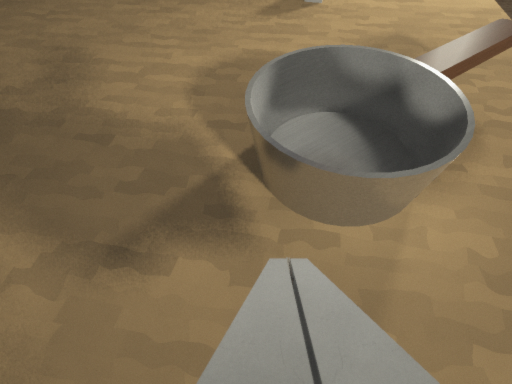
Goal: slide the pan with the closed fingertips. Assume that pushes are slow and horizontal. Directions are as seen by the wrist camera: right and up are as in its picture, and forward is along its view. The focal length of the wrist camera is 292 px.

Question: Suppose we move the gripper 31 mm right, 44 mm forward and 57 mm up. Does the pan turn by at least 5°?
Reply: No

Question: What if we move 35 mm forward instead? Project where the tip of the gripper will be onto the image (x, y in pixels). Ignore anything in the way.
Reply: [280, 246]

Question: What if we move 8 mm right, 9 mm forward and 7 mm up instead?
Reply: [303, 241]

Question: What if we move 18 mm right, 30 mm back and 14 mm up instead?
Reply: [356, 241]

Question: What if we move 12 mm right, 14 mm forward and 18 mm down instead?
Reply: [310, 294]

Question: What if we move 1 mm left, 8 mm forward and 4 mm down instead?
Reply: [284, 266]

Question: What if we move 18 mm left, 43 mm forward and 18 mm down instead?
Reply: [247, 275]

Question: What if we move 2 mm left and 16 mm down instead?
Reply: [282, 303]
